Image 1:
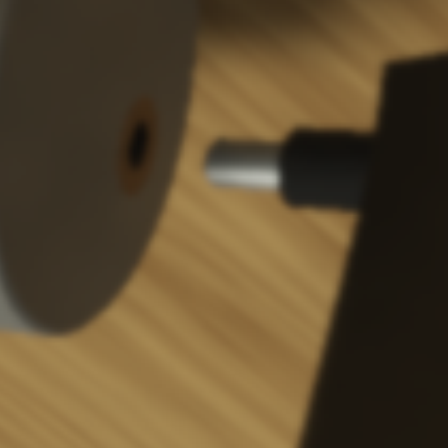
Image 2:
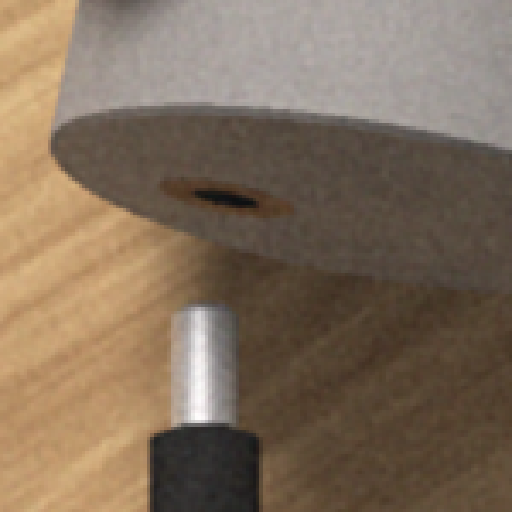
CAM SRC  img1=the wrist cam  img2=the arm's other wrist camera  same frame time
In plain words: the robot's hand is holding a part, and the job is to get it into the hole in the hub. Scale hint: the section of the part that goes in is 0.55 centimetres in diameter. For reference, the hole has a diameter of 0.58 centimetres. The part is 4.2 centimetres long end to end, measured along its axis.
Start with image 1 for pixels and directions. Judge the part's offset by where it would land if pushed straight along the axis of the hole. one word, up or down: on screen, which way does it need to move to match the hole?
up

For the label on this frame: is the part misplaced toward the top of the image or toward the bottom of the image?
Bottom

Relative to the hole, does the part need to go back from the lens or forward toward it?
Back from the lens, 0.9 mm.

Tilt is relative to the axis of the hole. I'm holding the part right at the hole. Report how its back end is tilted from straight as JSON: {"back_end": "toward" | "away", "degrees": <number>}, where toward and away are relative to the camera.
{"back_end": "toward", "degrees": 13}

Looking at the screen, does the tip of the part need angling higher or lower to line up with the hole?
Higher

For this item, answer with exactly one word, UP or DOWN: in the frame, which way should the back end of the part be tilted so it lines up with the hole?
DOWN
